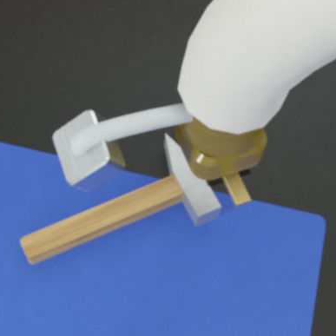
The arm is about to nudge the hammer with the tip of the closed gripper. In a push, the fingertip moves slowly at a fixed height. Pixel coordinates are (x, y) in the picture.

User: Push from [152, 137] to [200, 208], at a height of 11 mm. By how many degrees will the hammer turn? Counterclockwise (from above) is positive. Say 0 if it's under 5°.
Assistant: 0
